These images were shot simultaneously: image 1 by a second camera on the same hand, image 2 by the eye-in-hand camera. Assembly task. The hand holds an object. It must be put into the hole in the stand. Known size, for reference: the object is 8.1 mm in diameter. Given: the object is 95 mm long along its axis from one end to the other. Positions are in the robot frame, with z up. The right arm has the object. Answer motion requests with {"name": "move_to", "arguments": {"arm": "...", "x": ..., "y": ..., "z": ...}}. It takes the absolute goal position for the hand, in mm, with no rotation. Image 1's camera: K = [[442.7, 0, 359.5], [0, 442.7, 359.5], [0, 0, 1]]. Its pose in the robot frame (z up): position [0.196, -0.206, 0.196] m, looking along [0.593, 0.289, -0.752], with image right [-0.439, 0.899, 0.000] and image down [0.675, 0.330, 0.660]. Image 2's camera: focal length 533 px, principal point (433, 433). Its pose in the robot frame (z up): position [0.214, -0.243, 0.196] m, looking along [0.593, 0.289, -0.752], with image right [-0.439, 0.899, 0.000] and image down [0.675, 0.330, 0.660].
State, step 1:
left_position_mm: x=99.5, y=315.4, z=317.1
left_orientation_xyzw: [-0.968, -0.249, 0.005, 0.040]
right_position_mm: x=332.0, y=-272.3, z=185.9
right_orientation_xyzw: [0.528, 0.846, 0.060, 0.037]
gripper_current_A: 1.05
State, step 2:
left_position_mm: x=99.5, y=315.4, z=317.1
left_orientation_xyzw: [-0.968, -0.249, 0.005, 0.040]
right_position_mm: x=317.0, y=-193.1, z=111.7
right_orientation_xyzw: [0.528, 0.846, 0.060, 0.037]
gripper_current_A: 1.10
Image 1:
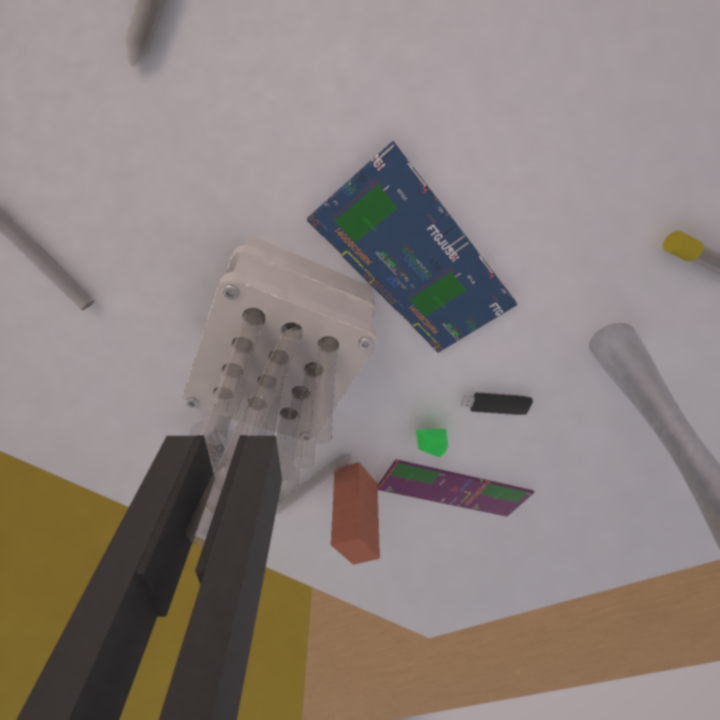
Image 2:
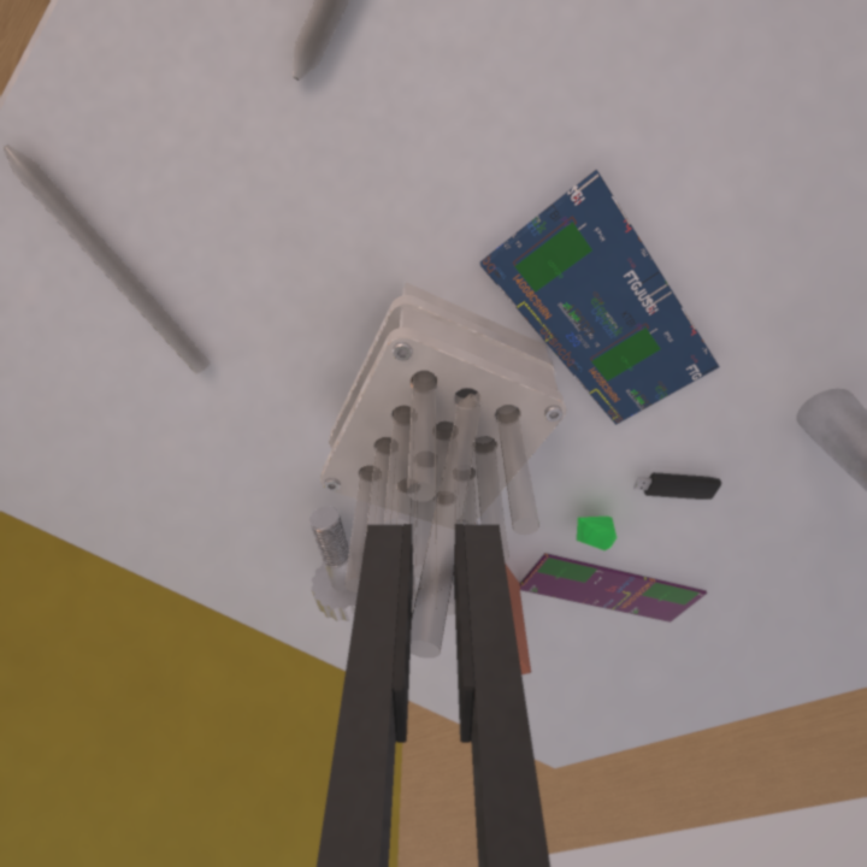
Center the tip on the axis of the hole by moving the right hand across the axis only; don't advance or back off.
{"name": "move_to", "arguments": {"arm": "right", "x": 319.8, "y": -193.4, "z": 111.7}}
